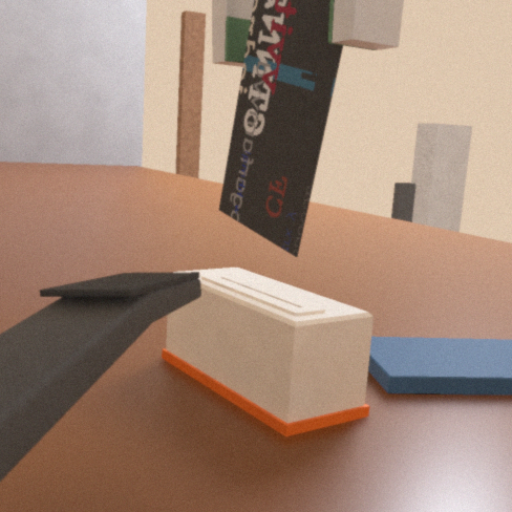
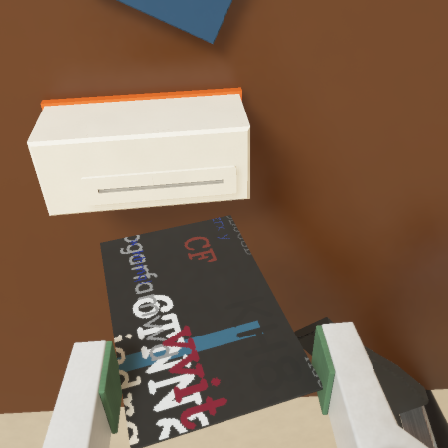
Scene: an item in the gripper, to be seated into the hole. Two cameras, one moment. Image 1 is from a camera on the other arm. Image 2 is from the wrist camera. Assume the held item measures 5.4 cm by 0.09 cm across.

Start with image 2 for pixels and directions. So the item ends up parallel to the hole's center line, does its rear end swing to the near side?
no
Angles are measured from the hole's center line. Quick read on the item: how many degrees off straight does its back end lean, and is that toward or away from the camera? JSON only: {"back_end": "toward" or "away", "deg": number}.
{"back_end": "toward", "deg": 2}
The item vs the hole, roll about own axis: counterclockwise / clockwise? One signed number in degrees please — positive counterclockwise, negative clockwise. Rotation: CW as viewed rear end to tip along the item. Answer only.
0
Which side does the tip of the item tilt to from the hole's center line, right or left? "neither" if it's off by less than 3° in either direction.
left
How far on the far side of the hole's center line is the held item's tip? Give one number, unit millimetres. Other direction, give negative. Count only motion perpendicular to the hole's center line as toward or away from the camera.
+4.6
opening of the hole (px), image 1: [258, 291]
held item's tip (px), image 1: [255, 232]
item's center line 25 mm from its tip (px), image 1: [267, 169]
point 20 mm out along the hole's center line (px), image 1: [261, 241]
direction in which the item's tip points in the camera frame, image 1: [-0.17, 0.92, 0.35]
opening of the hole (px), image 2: [161, 186]
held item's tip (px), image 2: [167, 229]
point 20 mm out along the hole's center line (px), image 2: [161, 213]
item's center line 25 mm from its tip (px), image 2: [181, 269]
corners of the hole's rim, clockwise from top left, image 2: [98, 189], [222, 179], [222, 183], [99, 193]
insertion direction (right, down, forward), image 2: [-0.12, -0.58, 0.80]
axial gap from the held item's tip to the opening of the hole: 24.4 mm
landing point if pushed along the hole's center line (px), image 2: [167, 195]
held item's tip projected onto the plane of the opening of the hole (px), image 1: [251, 293]
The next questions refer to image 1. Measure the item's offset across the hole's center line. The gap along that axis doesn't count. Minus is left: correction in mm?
2.7 mm
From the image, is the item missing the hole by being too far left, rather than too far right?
Yes
